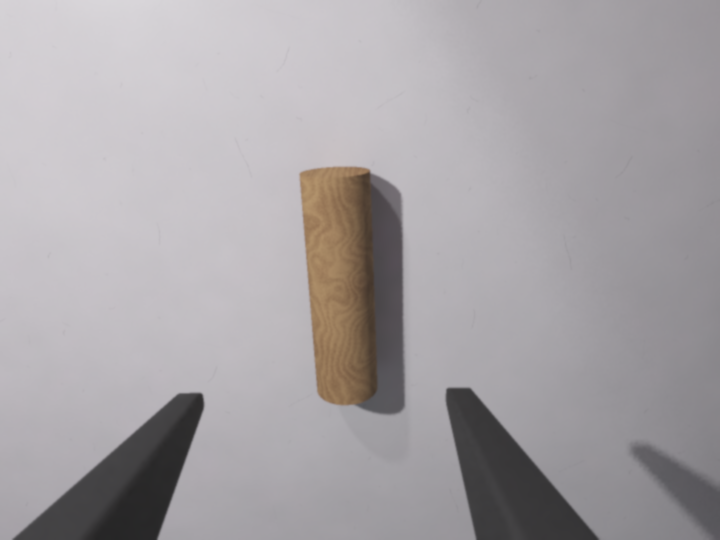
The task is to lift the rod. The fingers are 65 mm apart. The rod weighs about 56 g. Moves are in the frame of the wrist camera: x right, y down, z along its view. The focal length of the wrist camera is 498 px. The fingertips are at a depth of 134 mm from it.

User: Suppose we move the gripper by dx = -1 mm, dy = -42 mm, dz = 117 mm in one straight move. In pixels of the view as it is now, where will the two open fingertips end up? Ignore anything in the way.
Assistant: [274, 255] and [403, 252]

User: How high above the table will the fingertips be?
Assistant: 6 mm

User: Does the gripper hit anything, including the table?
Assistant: No
